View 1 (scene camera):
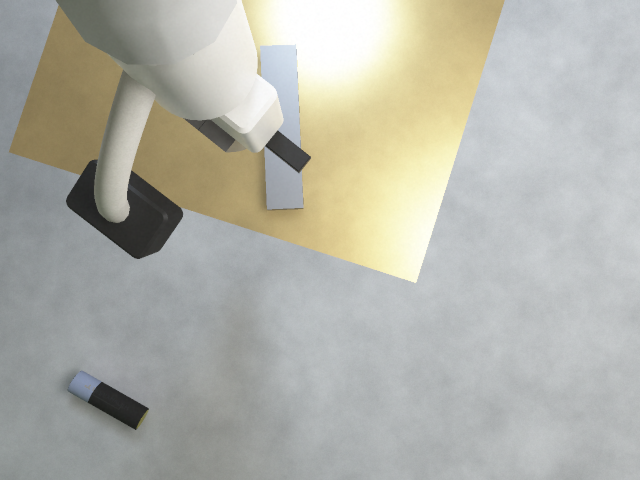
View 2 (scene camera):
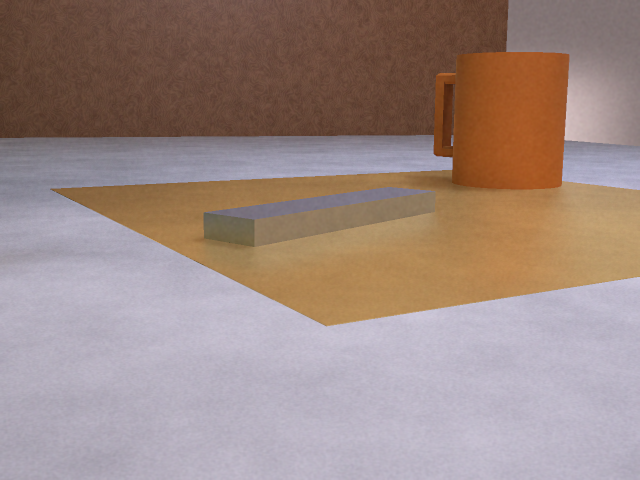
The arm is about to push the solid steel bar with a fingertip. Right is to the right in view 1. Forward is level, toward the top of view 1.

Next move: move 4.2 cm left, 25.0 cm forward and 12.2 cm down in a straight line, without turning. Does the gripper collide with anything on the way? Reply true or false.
true
